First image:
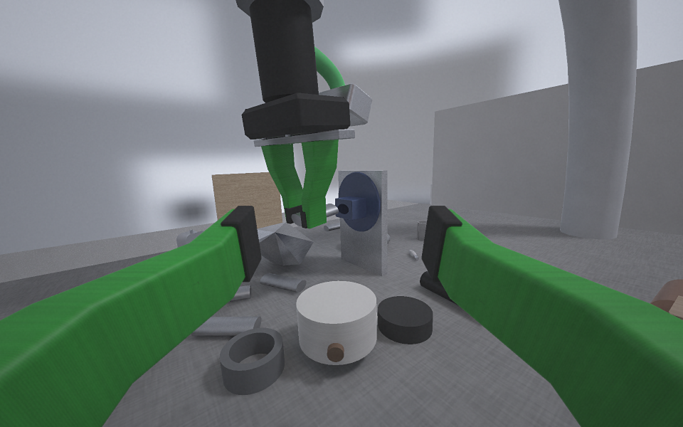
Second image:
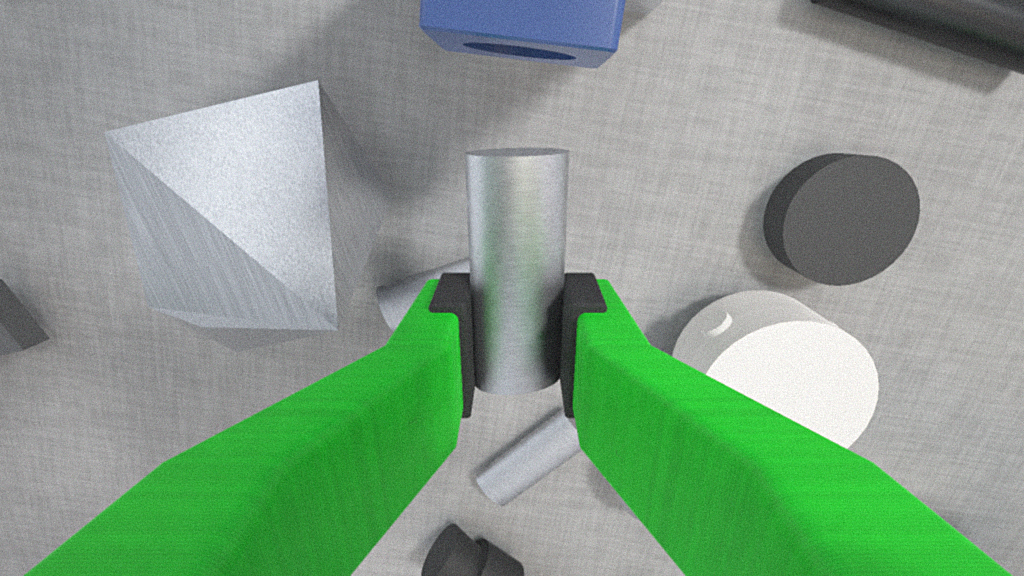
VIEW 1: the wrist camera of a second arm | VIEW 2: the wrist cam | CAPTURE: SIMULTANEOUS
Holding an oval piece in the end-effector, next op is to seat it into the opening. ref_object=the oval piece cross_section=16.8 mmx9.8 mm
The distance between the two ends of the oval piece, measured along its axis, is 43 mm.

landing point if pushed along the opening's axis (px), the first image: (344, 206)
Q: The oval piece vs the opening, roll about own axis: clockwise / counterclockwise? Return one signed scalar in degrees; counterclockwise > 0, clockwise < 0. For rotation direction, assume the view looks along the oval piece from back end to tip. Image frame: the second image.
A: -15
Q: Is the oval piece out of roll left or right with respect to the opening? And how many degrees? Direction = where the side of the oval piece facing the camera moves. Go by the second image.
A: 15° right
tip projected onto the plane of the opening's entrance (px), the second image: (529, 50)
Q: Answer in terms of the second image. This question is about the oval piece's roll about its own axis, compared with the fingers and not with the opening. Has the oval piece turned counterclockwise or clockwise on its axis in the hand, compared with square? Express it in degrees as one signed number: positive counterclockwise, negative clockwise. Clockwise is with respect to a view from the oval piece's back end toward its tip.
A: -13
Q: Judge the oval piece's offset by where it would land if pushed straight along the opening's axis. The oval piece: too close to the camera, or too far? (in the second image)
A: Too close
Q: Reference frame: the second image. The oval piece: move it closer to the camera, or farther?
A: Farther
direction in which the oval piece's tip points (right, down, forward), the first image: [0.69, -0.25, 0.68]
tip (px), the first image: (332, 208)
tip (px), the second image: (517, 151)
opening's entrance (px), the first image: (343, 209)
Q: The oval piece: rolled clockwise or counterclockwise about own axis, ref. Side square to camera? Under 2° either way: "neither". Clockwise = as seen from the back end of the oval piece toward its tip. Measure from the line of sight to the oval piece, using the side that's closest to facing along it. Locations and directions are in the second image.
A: clockwise
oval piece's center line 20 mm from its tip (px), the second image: (517, 270)
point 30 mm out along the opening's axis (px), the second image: (499, 242)
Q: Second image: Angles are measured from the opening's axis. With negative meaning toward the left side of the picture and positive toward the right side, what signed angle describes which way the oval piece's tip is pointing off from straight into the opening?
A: -6°
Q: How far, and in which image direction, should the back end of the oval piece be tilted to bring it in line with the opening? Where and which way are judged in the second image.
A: 6° to the left
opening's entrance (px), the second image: (519, 51)
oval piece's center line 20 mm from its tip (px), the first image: (316, 213)
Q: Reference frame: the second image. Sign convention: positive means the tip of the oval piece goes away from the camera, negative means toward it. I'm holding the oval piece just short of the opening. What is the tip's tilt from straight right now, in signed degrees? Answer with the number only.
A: -5
